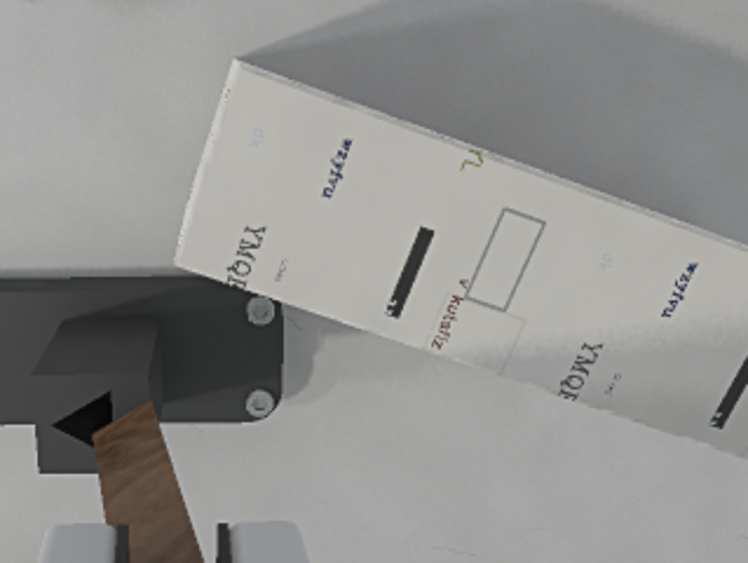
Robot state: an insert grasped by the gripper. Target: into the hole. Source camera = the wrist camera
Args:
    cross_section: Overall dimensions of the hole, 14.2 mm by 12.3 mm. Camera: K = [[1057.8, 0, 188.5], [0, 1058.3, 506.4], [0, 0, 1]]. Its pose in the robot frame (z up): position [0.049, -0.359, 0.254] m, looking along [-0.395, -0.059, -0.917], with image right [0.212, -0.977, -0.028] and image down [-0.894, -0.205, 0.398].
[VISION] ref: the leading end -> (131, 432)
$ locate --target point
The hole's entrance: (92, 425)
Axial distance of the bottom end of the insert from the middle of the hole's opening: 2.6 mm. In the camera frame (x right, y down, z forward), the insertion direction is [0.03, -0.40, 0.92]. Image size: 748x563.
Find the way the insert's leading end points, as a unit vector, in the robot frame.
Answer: [-0.03, 0.16, -0.99]

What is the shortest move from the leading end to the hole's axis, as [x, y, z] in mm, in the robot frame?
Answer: [-1.1, 7.9, 0.0]

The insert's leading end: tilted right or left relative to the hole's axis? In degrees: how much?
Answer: left, 9 degrees

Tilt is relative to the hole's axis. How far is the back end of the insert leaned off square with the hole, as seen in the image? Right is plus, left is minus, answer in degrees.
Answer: 9°

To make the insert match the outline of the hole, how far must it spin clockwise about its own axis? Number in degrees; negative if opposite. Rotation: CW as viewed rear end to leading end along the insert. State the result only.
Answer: -1

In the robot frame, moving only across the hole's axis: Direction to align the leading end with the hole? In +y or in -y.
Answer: +y
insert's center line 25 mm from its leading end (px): (143, 481)
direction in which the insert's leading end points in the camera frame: [-0.13, -0.40, 0.91]
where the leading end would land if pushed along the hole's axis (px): (132, 428)
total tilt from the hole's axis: 9 degrees
